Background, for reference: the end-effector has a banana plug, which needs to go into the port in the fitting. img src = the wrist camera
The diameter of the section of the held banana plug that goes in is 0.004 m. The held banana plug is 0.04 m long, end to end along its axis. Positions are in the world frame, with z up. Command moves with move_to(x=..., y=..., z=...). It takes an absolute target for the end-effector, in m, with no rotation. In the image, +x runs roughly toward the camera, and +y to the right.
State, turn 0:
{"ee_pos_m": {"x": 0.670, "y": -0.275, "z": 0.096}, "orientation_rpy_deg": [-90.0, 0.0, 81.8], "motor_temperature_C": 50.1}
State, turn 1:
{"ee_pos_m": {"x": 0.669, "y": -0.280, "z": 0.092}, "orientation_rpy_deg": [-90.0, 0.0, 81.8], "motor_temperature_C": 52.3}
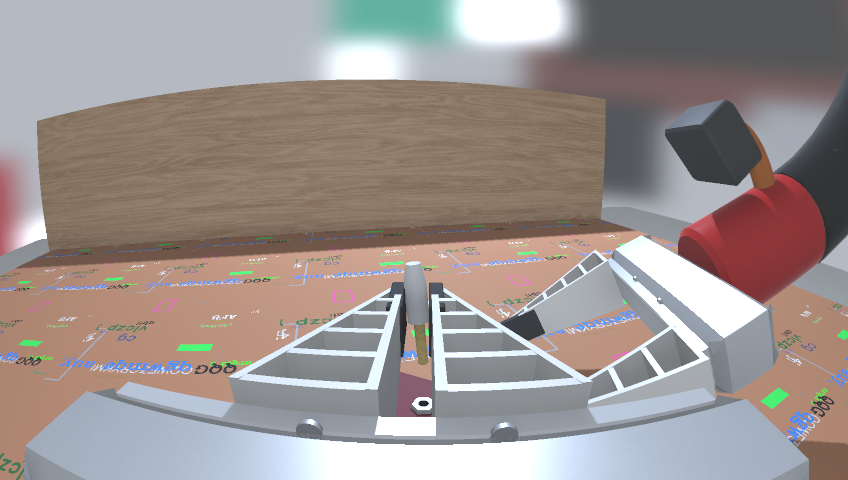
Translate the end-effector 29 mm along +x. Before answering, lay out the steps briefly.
Now at {"x": 0.669, "y": -0.280, "z": 0.092}
Move by {"x": 0.029, "y": 0.000, "z": 0.000}
x: 0.669 + 0.029 = 0.698
y: -0.280 + 0.000 = -0.280
z: 0.092 + 0.000 = 0.092
=> move_to(x=0.698, y=-0.280, z=0.092)

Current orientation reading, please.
[-90.0, 0.0, 81.8]

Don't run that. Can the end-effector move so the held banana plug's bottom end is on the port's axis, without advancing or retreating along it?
move_to(x=0.668, y=-0.280, z=0.092)

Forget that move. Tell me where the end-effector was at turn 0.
{"x": 0.670, "y": -0.275, "z": 0.096}
